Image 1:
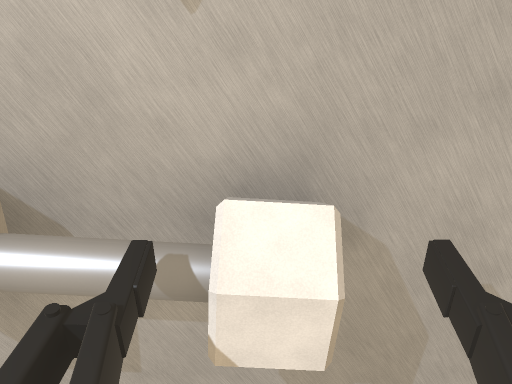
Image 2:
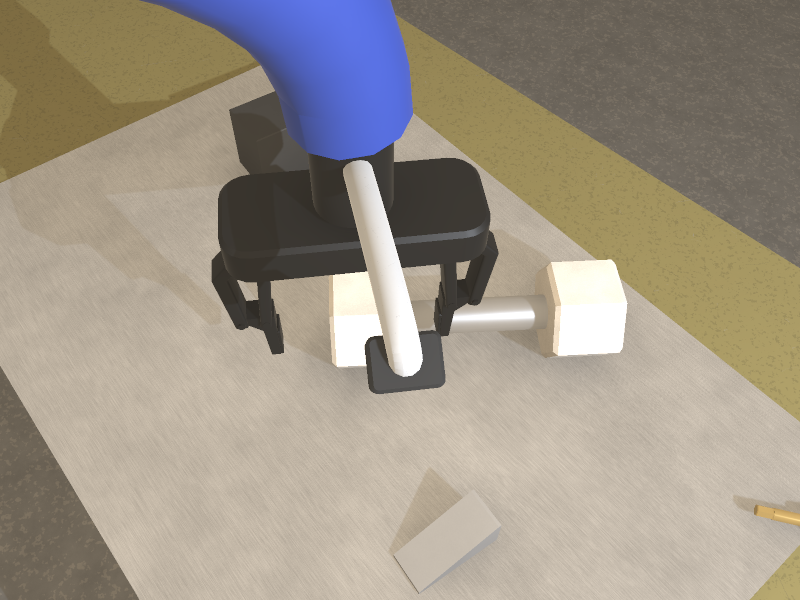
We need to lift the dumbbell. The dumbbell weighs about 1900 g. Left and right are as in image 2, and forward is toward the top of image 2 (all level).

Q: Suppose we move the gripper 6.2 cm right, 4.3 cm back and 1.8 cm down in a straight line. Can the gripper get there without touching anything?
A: Yes
